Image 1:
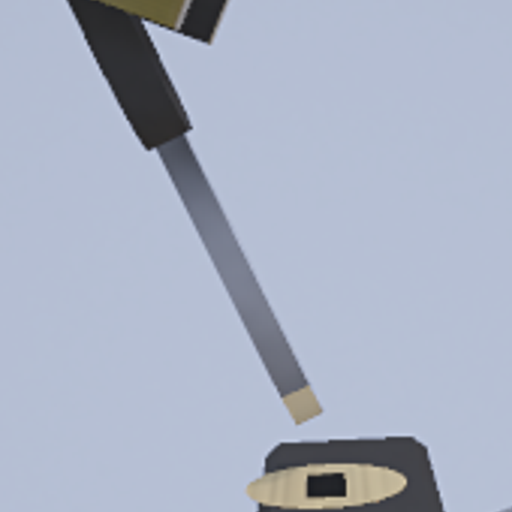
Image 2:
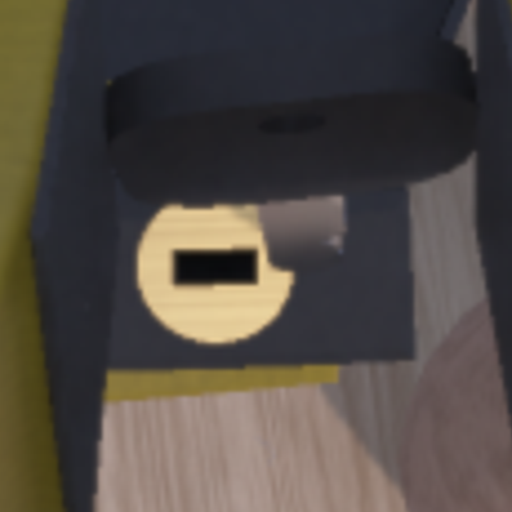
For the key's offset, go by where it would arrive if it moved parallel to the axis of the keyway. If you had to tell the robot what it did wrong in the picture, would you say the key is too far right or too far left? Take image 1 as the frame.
I'd say it's too far left.
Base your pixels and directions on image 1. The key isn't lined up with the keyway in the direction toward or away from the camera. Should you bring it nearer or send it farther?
Nearer
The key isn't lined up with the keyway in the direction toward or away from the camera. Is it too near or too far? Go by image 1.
Too far
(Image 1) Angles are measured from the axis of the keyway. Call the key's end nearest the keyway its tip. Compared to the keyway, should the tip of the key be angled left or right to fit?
Left.
